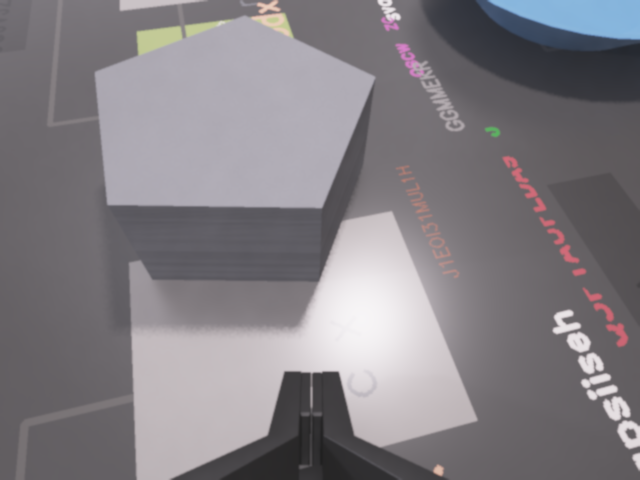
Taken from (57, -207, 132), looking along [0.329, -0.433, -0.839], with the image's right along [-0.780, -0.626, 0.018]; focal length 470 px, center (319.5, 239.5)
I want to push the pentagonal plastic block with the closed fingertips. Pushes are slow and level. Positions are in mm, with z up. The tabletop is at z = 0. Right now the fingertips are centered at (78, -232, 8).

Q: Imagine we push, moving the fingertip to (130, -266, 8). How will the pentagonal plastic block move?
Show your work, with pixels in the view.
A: The push goes from (311, 395) to (253, 212).
In the view, it goes mostly up.
The center of mass is at (239, 152). Projected to the push's height, it's at (243, 176).
The push's line passes through the center of mass.
Pushing up, through the center of mass, slides it with almost no turn.
Answer: It slides along with almost no turn.

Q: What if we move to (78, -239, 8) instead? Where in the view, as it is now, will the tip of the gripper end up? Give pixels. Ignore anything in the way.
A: (329, 373)
